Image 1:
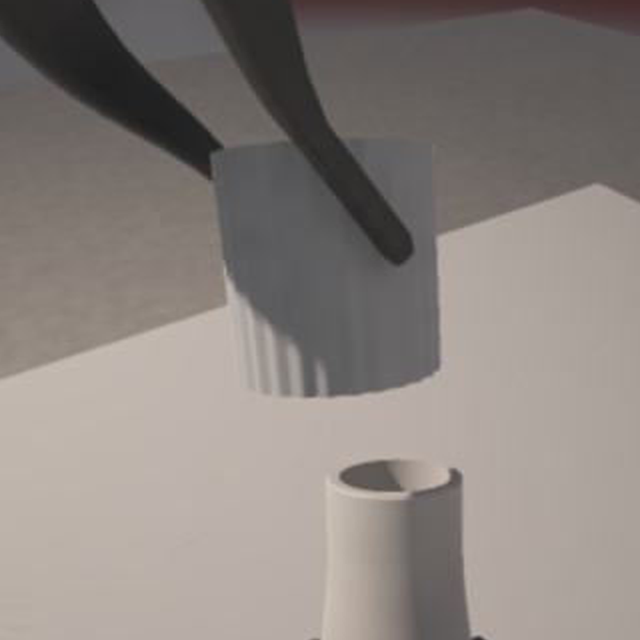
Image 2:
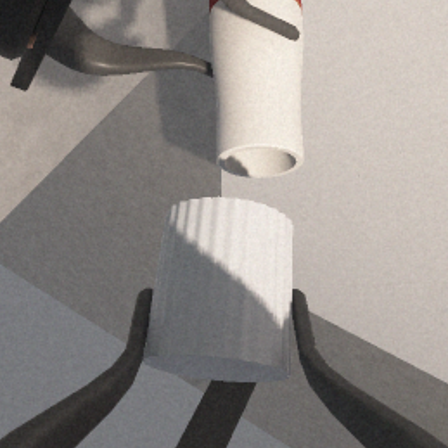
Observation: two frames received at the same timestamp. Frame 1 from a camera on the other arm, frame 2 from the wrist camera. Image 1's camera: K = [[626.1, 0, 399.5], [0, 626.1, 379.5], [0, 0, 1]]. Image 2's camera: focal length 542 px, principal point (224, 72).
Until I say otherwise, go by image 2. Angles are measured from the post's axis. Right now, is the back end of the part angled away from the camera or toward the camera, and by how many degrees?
Toward the camera, 6 degrees

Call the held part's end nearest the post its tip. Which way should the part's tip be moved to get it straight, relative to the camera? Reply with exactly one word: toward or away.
toward

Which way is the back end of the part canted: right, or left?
It's canted left.

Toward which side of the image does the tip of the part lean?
Right

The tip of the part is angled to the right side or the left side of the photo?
It is angled to the right side.

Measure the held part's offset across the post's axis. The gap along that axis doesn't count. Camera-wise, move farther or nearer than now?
Farther

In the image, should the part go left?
No
